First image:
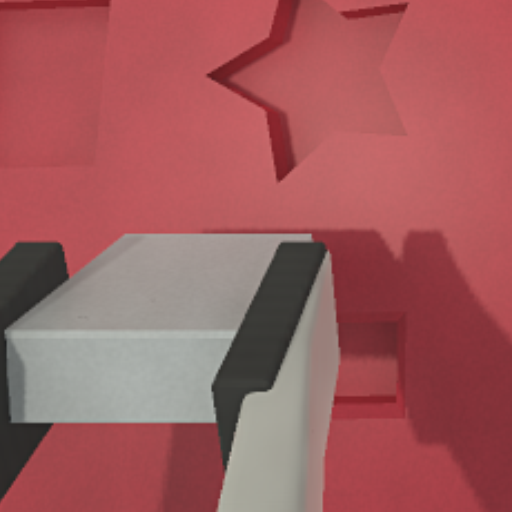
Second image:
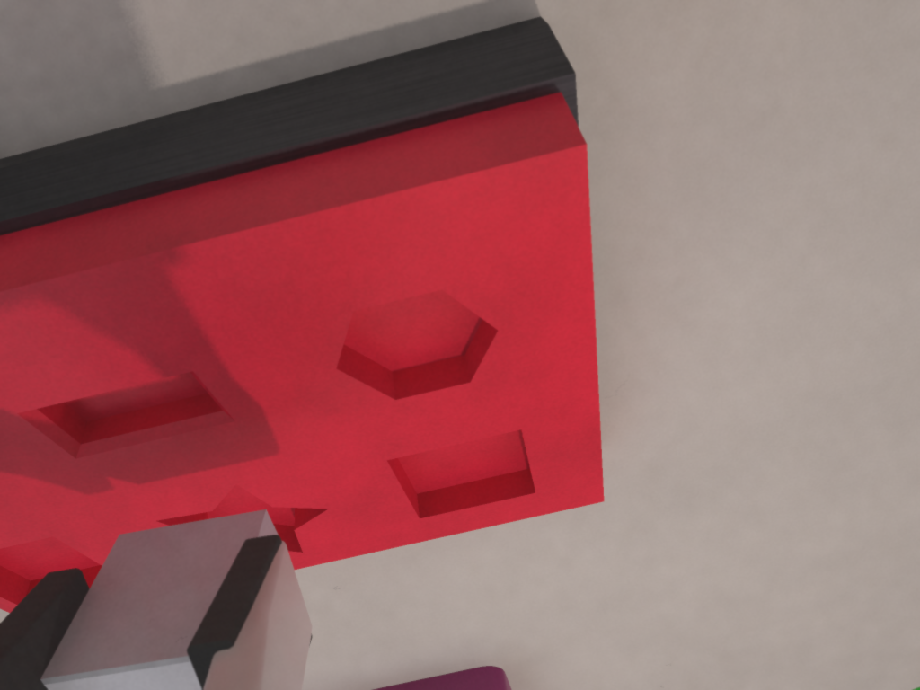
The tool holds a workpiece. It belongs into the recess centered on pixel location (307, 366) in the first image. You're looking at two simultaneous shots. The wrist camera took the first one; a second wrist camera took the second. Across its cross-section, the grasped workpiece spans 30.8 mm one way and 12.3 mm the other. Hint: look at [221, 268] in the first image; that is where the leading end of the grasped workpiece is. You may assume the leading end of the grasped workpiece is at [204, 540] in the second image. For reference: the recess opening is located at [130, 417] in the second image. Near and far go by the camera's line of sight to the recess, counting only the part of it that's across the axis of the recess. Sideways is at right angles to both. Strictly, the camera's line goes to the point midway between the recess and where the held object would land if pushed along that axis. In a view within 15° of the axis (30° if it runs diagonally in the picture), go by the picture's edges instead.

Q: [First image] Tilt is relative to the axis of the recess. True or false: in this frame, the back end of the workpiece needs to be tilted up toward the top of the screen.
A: True

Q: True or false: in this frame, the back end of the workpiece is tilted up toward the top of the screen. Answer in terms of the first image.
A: False

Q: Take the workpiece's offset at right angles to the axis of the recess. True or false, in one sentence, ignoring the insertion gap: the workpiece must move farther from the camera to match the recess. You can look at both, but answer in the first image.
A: False, it must not move farther from the camera.

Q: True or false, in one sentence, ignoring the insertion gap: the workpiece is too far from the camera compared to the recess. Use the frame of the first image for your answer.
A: True, it is too far from the camera.

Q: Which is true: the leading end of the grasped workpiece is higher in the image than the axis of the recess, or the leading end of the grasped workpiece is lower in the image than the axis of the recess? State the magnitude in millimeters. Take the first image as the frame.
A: 21.2 mm higher

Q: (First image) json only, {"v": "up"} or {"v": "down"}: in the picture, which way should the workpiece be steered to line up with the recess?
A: {"v": "down"}

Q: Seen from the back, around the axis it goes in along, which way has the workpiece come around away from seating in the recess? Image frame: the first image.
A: Clockwise

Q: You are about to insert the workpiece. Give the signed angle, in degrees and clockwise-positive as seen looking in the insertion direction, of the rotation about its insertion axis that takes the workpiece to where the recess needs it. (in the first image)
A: -2°
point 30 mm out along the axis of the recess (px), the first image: [244, 411]
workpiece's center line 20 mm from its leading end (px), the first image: [167, 331]
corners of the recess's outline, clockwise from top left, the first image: [222, 327], [395, 323], [394, 406], [218, 410]
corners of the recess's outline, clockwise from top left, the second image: [33, 416], [188, 379], [222, 418], [78, 452]
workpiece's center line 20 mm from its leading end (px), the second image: [171, 626]
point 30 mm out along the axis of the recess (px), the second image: [97, 557]
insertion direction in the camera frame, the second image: [-0.14, -0.74, 0.65]
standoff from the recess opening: 20.7 mm
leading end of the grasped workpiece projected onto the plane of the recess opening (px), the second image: [215, 455]
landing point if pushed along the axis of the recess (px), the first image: [266, 257]

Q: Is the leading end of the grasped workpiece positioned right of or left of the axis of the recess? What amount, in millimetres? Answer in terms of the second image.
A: 18.0 mm right
